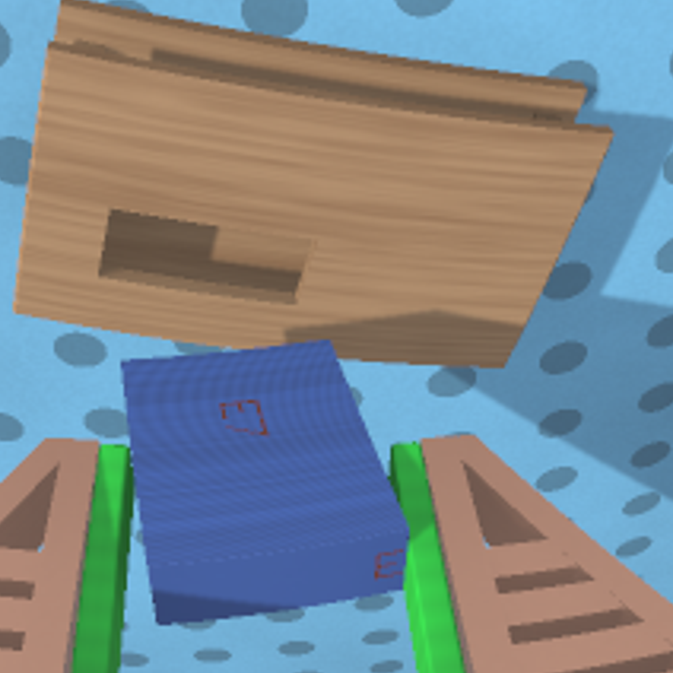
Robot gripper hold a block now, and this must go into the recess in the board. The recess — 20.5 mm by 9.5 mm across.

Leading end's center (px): (227,383)
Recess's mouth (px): (206,260)
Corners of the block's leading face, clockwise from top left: (120,359), (329,338), (328,400), (128,422)
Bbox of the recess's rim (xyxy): [97, 208, 318, 305]
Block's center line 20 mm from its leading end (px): (269,538)
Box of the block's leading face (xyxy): [120, 338, 329, 422]
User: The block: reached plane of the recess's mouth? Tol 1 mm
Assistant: No
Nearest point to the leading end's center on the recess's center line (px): (207,342)
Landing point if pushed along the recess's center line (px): (224,301)
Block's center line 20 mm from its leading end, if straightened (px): (236,557)
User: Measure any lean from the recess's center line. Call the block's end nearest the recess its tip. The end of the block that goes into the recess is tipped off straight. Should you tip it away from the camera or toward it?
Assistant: toward
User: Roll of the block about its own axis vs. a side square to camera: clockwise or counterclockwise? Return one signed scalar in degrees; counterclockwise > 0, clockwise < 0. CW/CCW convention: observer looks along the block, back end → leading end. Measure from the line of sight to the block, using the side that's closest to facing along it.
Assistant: -7.7
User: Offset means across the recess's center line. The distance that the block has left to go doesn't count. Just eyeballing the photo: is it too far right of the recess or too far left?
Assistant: It's too far right.
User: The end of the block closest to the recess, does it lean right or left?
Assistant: It leans left.
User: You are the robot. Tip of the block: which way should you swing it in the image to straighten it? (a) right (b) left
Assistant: a
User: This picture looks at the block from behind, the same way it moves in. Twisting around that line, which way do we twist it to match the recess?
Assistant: Clockwise.
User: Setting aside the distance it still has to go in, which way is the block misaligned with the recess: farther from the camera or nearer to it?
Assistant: Farther
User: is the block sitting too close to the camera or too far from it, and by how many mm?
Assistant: too far from the camera, 6 mm
